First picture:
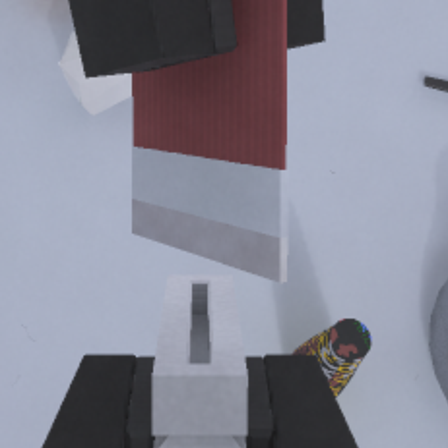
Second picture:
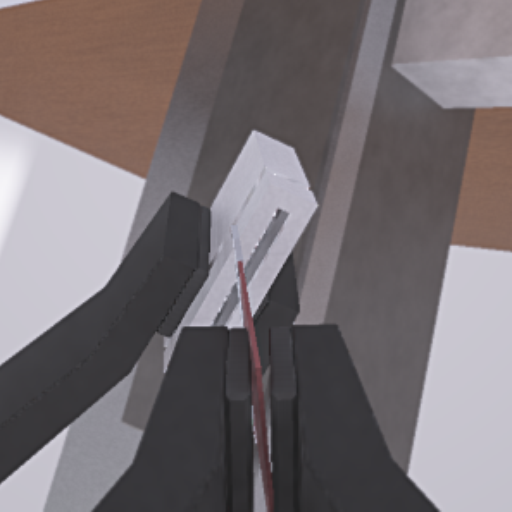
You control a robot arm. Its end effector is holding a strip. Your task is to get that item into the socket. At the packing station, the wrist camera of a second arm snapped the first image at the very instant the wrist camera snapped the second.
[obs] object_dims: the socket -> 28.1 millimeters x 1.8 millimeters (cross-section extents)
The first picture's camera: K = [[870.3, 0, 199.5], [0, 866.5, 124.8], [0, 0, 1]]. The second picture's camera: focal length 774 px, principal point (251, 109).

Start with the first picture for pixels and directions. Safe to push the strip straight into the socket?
Not yet. Twist the strip 33° clockwise, as seen from its back end. Then push it straight in.
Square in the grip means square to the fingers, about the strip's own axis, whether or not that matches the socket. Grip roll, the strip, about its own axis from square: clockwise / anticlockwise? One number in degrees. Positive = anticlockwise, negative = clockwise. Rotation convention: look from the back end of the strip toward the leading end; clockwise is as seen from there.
4
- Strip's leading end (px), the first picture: (199, 254)
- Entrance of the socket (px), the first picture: (200, 315)
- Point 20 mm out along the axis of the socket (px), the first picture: (200, 119)
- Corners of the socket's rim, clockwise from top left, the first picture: (192, 281), (207, 281), (210, 363), (189, 363)
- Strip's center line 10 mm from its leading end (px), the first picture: (199, 156)
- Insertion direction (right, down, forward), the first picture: [0.00, 1.00, 0.07]
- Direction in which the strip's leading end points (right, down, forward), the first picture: [0.00, 1.00, 0.07]
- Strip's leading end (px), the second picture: (243, 312)
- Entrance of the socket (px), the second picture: (238, 291)
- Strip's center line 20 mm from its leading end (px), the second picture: (258, 407)
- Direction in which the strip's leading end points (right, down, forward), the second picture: [-0.10, -0.30, 0.95]
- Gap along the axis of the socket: 6.2 mm
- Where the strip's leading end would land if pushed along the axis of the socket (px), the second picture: (239, 289)
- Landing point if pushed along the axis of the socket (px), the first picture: (199, 314)
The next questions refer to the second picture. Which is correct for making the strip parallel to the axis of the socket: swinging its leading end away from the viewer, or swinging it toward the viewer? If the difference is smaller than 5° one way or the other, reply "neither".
neither
